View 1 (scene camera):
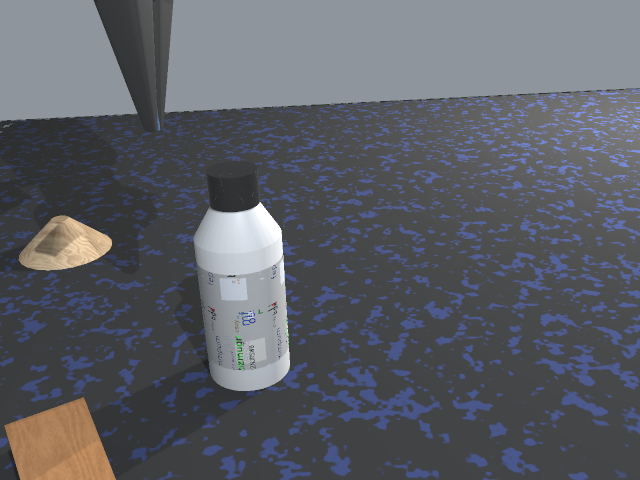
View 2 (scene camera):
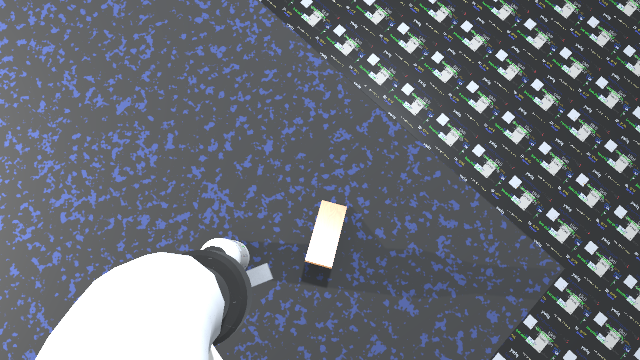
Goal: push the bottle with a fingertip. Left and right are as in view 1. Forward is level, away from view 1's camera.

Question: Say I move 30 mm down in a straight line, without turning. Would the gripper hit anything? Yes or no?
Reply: No
